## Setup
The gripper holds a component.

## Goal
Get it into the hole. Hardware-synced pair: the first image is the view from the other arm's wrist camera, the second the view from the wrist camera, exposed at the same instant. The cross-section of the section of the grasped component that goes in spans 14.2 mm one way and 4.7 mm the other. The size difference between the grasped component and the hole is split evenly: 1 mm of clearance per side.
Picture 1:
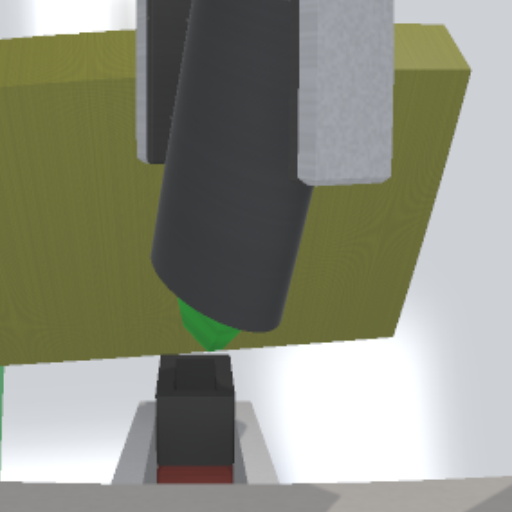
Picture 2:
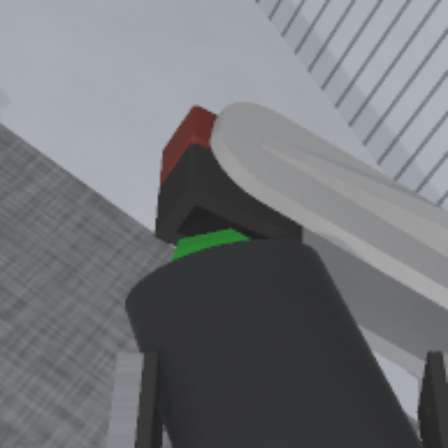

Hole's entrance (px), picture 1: (195, 373)
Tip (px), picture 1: (202, 337)
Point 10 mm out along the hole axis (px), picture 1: (195, 314)
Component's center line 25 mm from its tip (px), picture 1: (229, 202)
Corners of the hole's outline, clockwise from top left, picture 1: (176, 358), (214, 358), (216, 390), (173, 390)
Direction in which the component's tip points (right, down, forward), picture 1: [-0.17, 0.86, 0.49]
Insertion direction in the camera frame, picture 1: [0.00, 0.97, 0.24]
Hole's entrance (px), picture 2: (229, 238)
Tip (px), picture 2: (205, 240)
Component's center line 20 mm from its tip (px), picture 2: (243, 327)
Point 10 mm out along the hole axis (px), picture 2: (228, 280)
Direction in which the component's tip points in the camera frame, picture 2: [-0.31, -0.69, 0.66]
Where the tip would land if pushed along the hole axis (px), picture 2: (206, 221)
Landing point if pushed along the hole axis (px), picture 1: (202, 364)
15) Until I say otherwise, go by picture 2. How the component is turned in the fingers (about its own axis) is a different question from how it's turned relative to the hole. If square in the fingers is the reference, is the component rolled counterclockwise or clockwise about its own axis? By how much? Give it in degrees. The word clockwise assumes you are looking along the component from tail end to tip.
0°
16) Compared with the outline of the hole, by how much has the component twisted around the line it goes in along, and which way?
Anticlockwise, 31°.
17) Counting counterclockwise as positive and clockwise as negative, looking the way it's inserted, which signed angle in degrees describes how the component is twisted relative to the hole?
31°
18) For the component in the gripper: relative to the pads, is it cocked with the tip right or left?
Left
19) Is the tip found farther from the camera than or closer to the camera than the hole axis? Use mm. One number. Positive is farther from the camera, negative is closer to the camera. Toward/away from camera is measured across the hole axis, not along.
-3.4
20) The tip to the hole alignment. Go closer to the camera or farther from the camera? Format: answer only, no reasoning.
Farther
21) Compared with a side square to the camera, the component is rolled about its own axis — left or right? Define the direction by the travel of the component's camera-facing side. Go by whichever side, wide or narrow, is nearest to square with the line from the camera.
Right
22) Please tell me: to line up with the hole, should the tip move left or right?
Right
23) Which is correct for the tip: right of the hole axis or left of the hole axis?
Left
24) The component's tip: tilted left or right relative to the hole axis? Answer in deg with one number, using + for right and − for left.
-18
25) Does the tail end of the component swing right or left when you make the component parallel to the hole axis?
Left
